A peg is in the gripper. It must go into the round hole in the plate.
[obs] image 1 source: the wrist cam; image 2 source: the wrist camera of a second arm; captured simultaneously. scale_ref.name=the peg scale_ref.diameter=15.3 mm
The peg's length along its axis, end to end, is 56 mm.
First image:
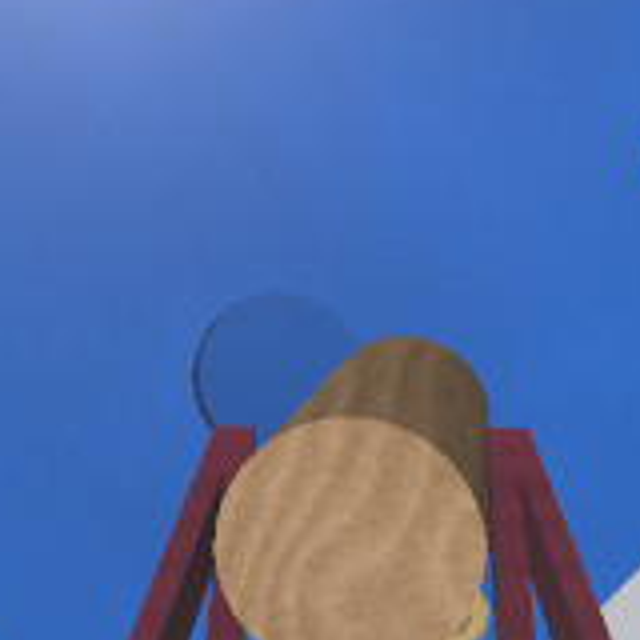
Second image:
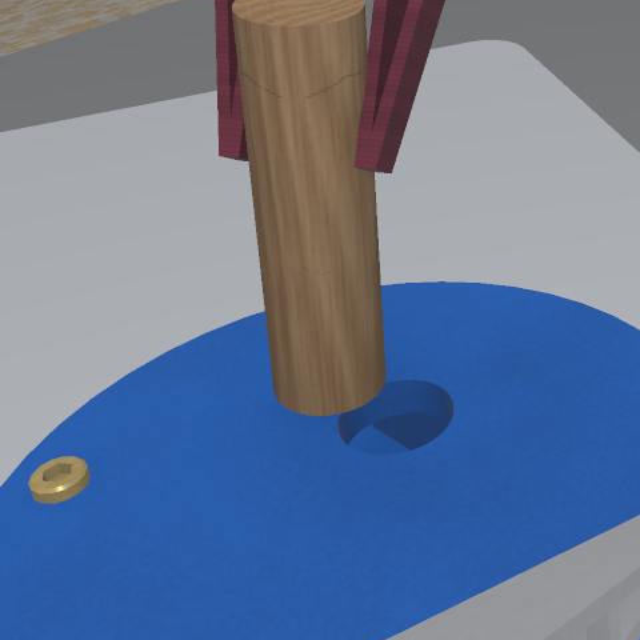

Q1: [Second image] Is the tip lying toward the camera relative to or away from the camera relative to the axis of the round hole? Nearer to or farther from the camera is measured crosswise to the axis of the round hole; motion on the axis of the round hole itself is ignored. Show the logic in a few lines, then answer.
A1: Tip at [330, 380], round hole at [396, 415]
Gap along the axis ≈ 1.7 mm
Pushed straight in, it lands at [332, 390]
Its miss has a component of 39.0 px away from the camera
Scale that way ≈ 4.41 px/mm
Offset = 39.0 / 4.41 = 8.8 mm
Final answer: away
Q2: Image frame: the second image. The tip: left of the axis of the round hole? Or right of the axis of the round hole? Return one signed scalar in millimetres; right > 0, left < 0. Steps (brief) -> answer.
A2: Tip at [330, 380], round hole at [396, 415]
Gap along the axis ≈ 1.7 mm
Pushed straight in, it lands at [332, 390]
Its miss has a component of 59.0 px left
Scale that way ≈ 7.5 px/mm
Offset = 59.0 / 7.5 = 7.9 mm
Final answer: -7.9
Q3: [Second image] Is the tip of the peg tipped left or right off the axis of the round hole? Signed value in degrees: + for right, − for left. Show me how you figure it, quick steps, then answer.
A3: Tip at [330, 380]
50 mm back along its center line: [303, 51]
If it were straight, that would be at [269, 52]
The difference has a component of 33.5 px right
At about 8.59 px/mm, that's 33.5 / 8.59 = 3.9 mm
Its rear end leans asin(3.9 / 50) = 4° that way, so its tip points left
Final answer: -4
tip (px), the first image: [404, 420]
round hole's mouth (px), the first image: [278, 379]
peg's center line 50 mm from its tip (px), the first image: [358, 529]
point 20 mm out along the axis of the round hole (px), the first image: [264, 399]
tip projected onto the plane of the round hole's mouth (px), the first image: [404, 419]
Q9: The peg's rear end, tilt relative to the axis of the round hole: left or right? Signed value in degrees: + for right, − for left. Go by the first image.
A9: -4
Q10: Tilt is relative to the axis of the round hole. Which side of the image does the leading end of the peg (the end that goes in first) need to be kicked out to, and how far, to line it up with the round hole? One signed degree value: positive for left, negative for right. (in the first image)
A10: 4°
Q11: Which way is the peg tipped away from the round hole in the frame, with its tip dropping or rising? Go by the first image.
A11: rising
